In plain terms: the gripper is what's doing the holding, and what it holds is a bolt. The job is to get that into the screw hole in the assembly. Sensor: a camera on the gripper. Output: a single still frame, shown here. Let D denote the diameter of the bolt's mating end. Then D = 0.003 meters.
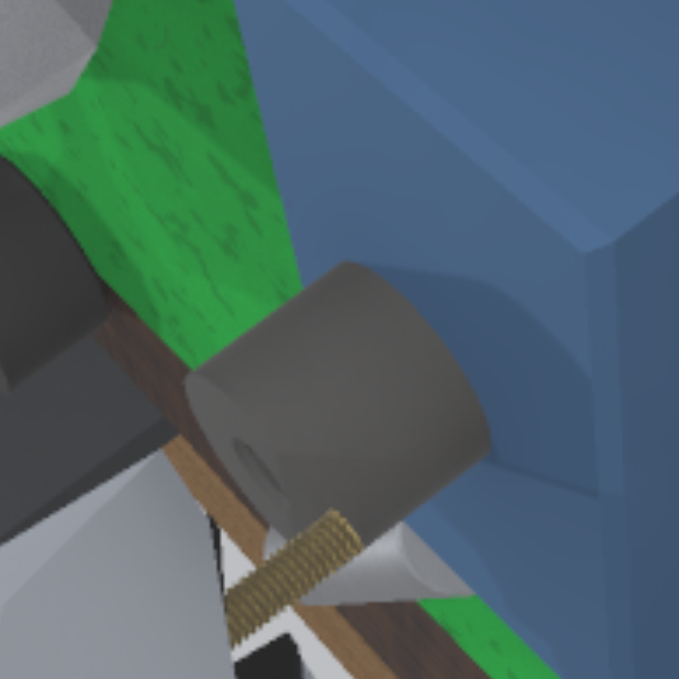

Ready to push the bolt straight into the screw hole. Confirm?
Not yet. Tilt the bolt's rear end 2° towards the camera, pivoting on its leading end. Move the bolt 5.5 mm up in the image and 10.1 mm away from the camera. Then slide it straight in.
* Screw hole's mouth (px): [260, 473]
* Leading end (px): [347, 529]
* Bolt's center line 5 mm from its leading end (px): [275, 585]
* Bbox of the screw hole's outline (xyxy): [238, 445, 282, 501]
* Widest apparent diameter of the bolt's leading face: 55 px
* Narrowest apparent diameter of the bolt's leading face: 10 px
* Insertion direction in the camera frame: [0.79, -0.58, 0.20]
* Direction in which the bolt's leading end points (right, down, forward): [0.79, -0.59, 0.16]
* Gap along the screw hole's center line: 0.2 mm
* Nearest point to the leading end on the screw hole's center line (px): [257, 475]
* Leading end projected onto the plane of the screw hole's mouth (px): [350, 527]
